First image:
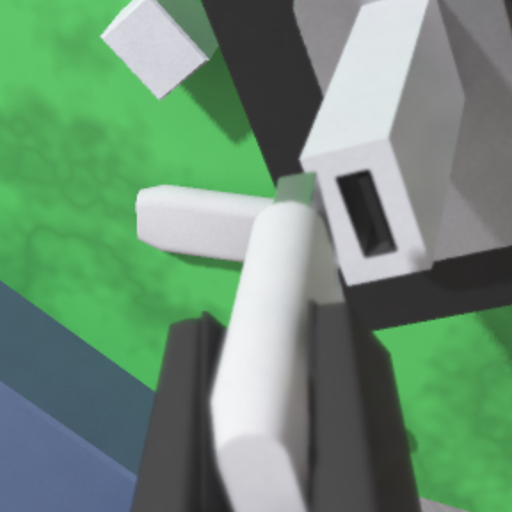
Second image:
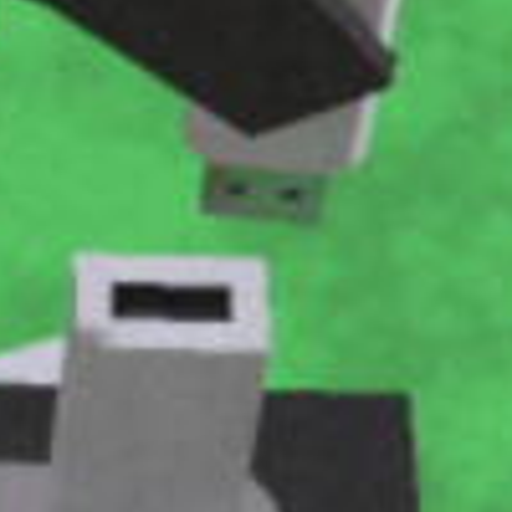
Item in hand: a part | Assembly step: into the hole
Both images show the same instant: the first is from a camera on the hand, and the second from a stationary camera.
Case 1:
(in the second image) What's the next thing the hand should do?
Swing the part's back end 6 degrees away from the camera, pivoting on its tip. Roll it 6 degrees counterclockwise, as seen from its back end. Shift the part 6.9 mm left and 3.9 mm toward the camera. Then guide it straight in.
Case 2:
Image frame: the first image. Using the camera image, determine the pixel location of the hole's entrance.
(366, 214)
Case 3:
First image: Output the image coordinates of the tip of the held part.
(309, 219)
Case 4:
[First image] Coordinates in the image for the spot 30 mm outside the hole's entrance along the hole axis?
(327, 350)
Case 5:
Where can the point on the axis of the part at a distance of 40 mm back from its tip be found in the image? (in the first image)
(275, 428)
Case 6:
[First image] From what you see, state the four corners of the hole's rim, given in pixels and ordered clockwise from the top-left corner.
(333, 176), (370, 168), (398, 251), (363, 259)
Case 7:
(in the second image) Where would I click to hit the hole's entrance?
(171, 302)
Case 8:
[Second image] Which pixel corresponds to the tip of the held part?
(259, 202)
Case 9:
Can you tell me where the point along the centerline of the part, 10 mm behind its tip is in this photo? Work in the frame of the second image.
(269, 148)
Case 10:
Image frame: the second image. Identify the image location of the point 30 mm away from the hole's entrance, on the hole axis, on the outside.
(199, 113)
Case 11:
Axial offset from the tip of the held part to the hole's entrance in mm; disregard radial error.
13.1 mm
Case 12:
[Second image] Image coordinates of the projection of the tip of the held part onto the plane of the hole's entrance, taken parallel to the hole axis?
(245, 282)
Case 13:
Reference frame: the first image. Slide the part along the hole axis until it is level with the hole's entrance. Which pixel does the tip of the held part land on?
(328, 167)
